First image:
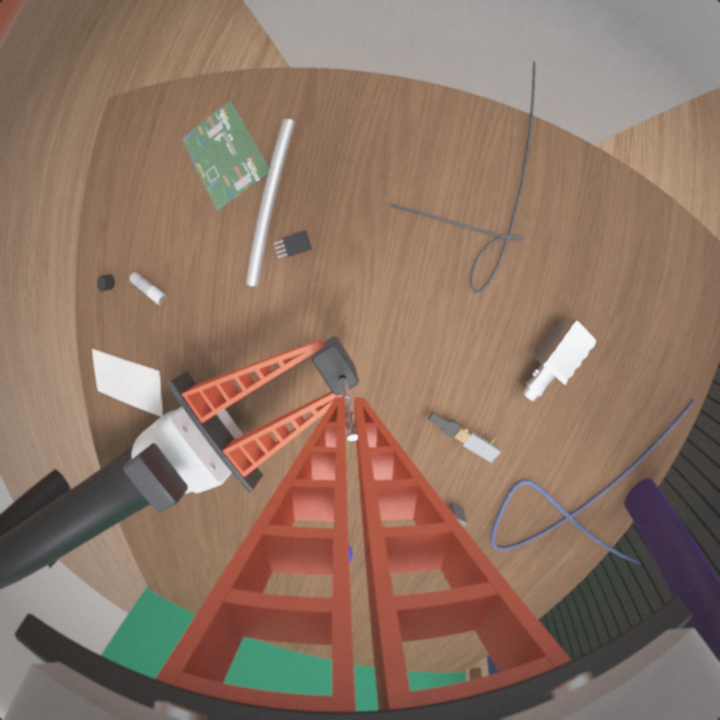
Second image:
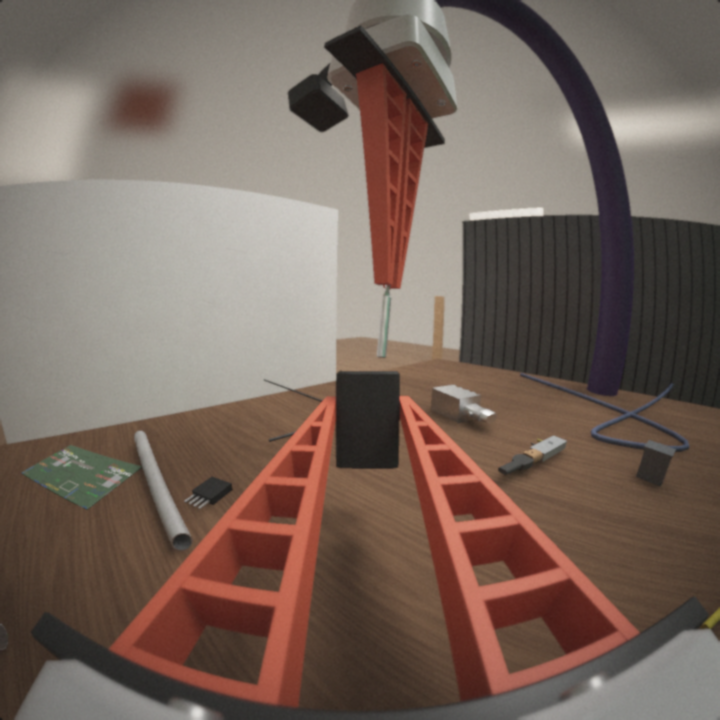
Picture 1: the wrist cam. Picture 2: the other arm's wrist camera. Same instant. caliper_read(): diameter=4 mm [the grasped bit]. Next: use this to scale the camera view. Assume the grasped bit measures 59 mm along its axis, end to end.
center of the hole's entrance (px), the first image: (342, 378)
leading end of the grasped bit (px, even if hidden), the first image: (342, 381)
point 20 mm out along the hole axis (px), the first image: (343, 388)
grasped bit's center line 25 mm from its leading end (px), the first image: (346, 399)
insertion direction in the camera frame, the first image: [-0.07, -0.18, 0.98]
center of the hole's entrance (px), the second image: (381, 371)
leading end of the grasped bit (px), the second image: (381, 357)
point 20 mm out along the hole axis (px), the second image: (381, 324)
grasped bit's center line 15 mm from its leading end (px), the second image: (384, 323)
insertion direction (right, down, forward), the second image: [-0.01, 1.00, -0.05]
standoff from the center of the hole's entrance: 6 mm
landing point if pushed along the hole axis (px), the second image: (381, 371)
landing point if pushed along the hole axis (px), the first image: (342, 378)

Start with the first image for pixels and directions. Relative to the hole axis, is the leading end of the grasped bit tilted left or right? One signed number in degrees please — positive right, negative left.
-2

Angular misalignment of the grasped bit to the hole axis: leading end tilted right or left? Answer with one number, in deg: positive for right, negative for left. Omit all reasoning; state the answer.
-2

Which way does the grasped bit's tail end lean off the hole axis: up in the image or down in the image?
down

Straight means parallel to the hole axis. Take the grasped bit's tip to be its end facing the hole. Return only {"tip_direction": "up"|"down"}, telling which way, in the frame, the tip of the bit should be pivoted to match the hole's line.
{"tip_direction": "down"}

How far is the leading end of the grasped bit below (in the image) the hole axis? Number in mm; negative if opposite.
0
